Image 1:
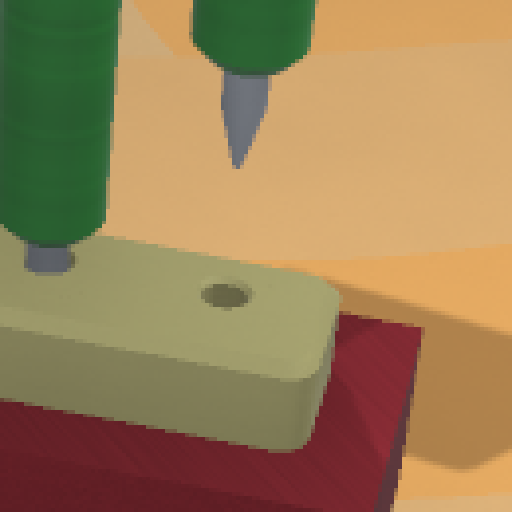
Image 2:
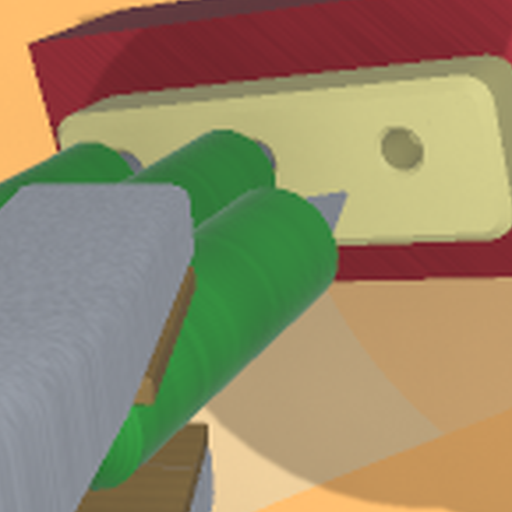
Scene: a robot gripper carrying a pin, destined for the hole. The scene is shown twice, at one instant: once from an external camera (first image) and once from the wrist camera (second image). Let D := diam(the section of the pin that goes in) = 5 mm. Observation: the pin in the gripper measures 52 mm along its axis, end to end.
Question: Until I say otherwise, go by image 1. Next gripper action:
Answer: It's lined up and straight, so slide it straight in.
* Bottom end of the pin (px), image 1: (237, 168)
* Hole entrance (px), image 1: (224, 291)
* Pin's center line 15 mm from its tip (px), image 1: (250, 42)
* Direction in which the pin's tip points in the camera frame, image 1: [-0.09, 0.70, 0.71]
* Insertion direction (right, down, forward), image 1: [-0.09, 0.70, 0.71]
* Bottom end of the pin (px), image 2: (344, 194)
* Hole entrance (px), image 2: (398, 151)
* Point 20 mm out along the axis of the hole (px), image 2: (327, 209)
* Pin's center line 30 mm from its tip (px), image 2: (204, 308)
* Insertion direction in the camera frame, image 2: [0.40, -0.33, 0.86]
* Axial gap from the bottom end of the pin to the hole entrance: 15.6 mm
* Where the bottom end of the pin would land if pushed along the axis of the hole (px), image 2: (398, 150)
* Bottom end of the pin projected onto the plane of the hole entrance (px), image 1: (224, 291)
